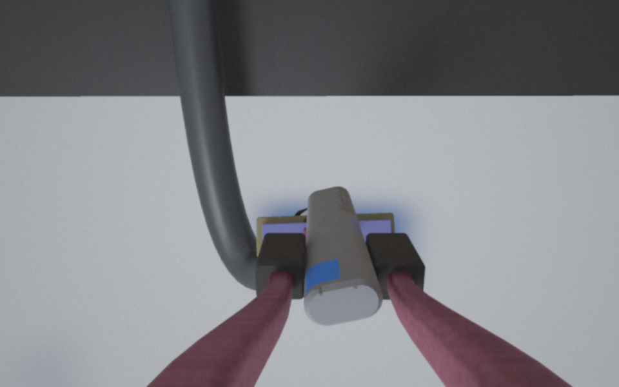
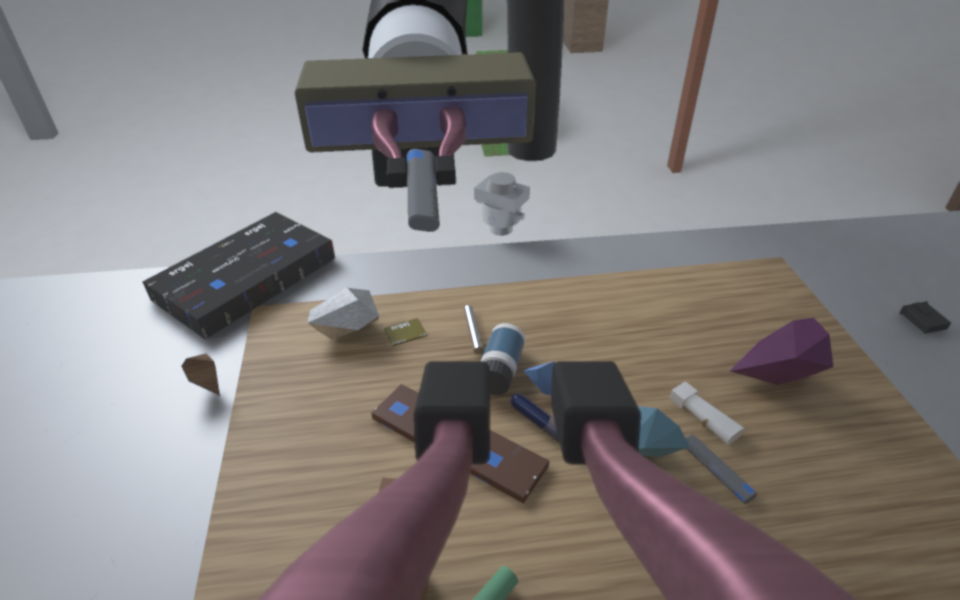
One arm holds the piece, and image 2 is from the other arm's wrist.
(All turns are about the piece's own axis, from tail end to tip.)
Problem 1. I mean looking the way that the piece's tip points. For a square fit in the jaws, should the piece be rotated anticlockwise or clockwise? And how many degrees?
13° clockwise
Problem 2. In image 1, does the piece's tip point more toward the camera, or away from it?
away
